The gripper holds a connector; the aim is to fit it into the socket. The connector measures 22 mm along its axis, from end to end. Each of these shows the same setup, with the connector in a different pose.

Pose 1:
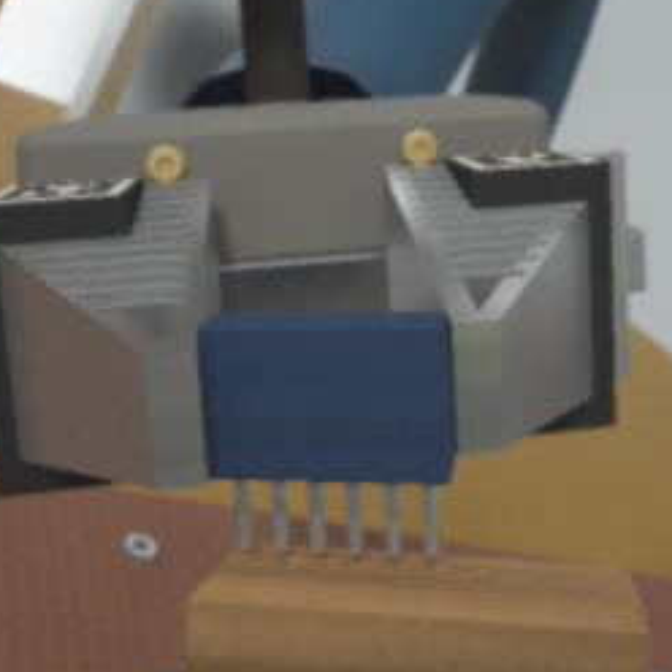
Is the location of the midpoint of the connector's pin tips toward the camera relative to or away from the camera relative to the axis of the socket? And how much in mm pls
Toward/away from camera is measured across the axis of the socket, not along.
0.7 mm away
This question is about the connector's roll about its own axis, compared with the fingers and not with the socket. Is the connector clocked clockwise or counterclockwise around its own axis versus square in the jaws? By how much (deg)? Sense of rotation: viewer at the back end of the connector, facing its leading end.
19 degrees clockwise
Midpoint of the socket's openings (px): (386, 567)
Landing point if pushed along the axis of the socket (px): (337, 564)

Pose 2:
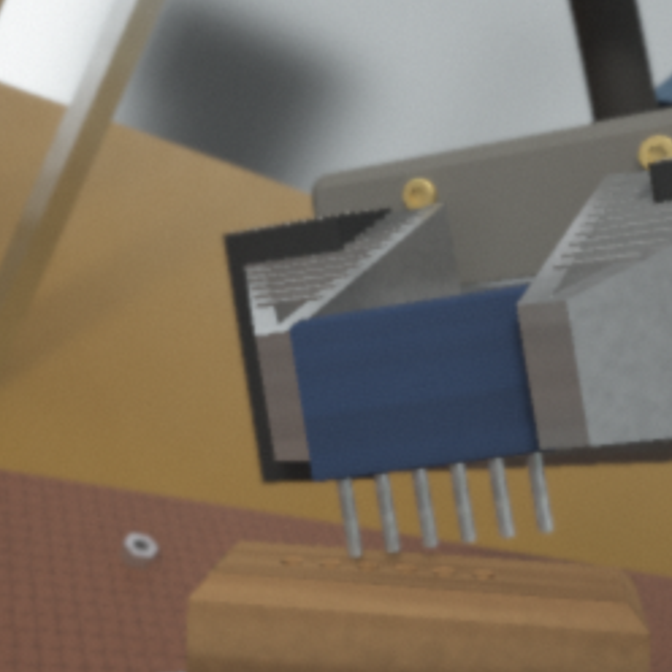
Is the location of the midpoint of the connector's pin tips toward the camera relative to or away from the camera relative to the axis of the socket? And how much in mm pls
0.4 mm toward
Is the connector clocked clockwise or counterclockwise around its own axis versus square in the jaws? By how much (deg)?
19 degrees counterclockwise
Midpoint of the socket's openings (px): (386, 567)
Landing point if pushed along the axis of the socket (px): (449, 571)

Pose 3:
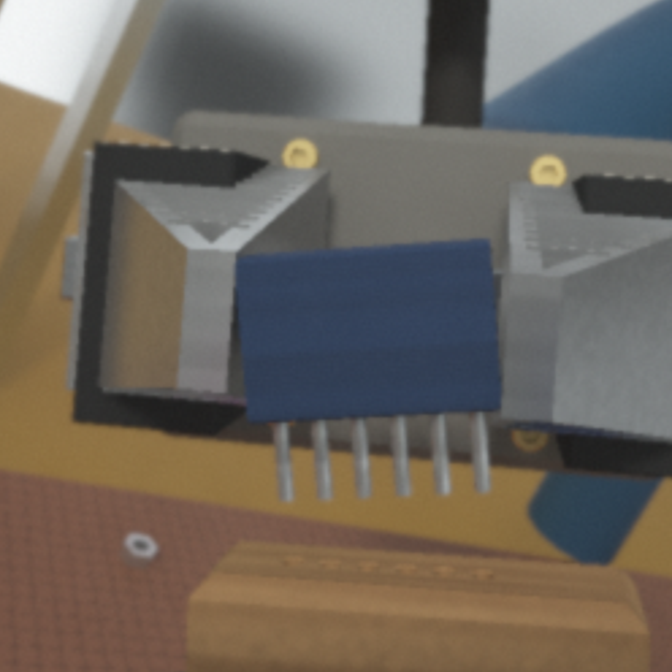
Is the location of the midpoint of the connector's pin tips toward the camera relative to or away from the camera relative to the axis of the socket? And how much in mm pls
2.7 mm toward
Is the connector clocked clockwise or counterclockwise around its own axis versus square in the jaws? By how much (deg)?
0 degrees
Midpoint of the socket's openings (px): (386, 567)
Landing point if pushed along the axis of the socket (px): (381, 579)

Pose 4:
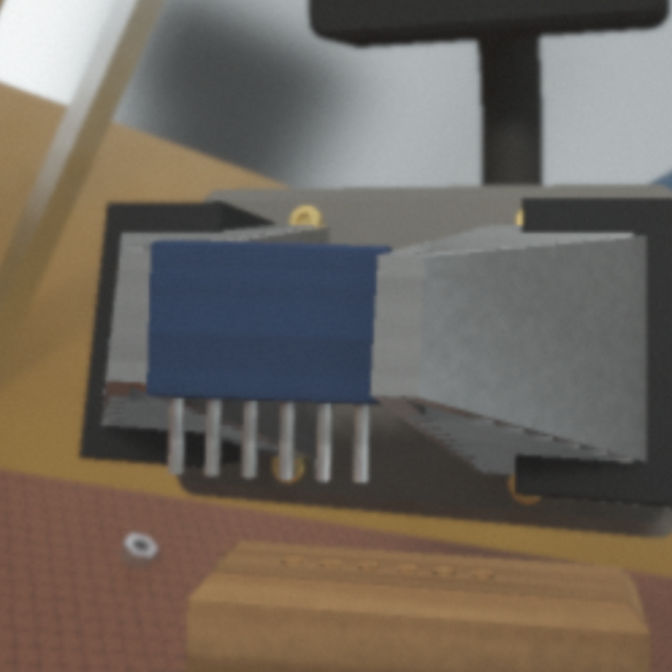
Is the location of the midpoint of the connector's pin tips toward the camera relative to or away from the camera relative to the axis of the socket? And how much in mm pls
3.4 mm away
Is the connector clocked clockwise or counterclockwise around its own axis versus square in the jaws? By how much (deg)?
14 degrees counterclockwise
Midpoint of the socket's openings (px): (386, 567)
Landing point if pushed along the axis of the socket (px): (265, 554)

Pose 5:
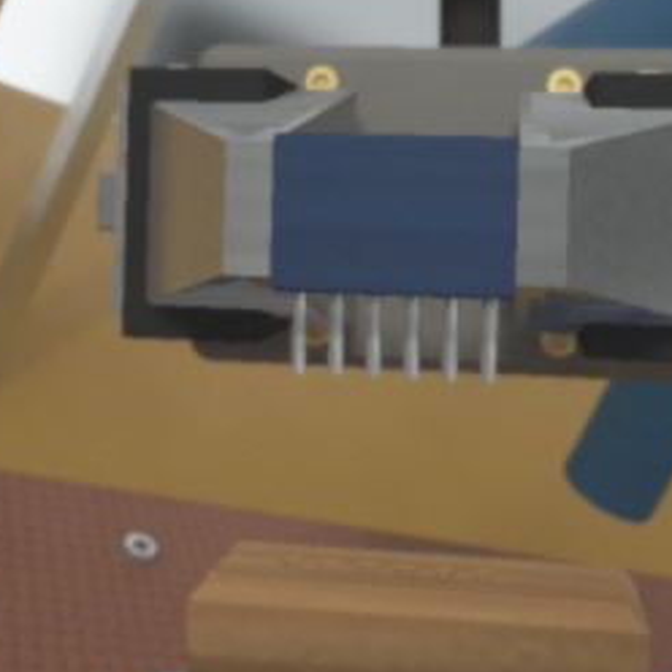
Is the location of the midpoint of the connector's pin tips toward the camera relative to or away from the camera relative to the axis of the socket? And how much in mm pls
0.0 mm
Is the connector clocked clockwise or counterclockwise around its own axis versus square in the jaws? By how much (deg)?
0 degrees
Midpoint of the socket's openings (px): (386, 567)
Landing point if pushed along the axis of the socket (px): (386, 567)

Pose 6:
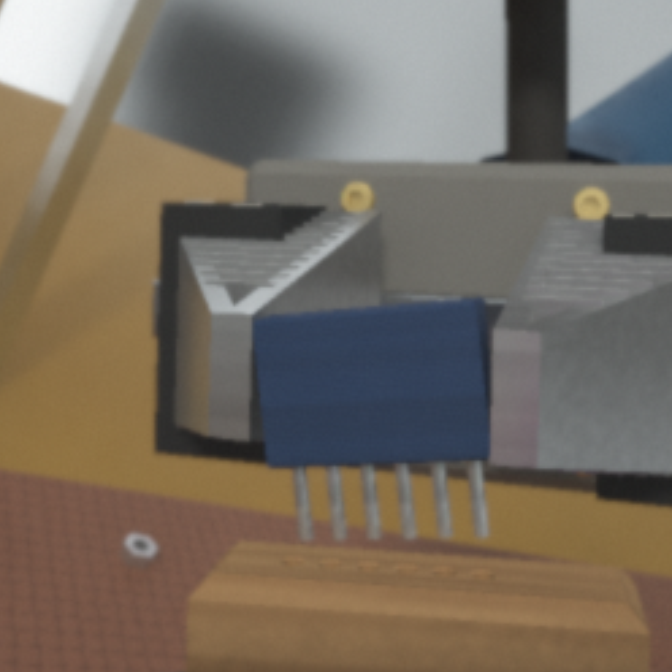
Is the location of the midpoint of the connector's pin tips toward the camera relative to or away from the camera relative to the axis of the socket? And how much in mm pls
3.9 mm away
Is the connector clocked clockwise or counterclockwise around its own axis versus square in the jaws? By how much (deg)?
0 degrees
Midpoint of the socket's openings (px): (386, 567)
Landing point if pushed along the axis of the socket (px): (391, 551)

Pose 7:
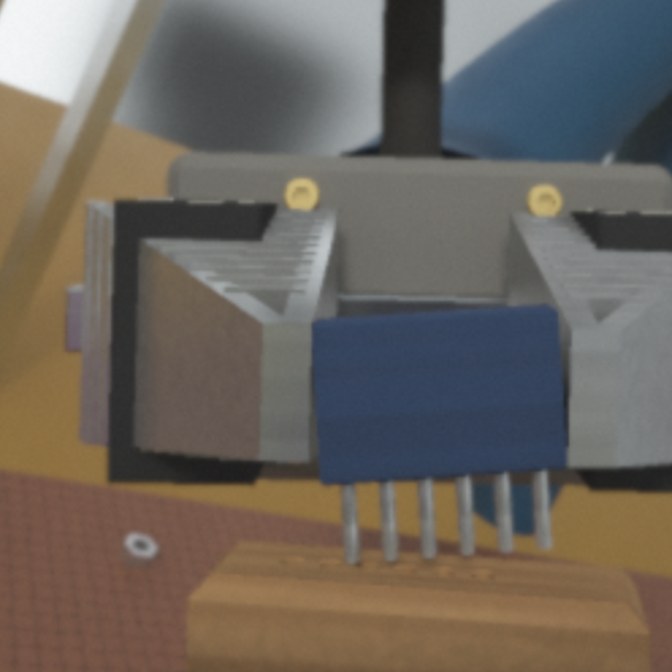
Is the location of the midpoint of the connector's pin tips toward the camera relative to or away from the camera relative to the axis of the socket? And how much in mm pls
0.1 mm toward
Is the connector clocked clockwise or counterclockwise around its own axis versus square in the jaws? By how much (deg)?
0 degrees
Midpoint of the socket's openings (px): (386, 567)
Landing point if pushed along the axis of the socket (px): (447, 570)

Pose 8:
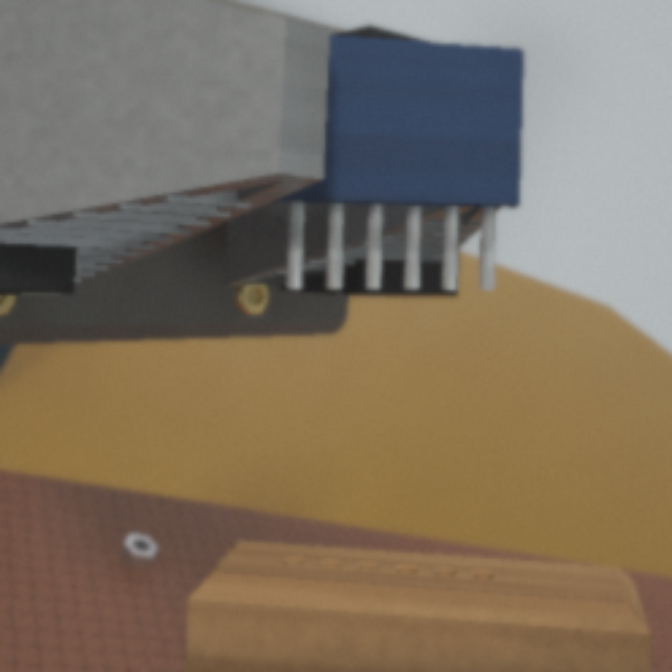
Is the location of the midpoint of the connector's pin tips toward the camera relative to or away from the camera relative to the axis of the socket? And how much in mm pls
1.7 mm toward
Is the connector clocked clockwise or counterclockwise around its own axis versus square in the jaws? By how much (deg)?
31 degrees clockwise
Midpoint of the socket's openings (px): (386, 567)
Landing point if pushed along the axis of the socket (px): (384, 575)
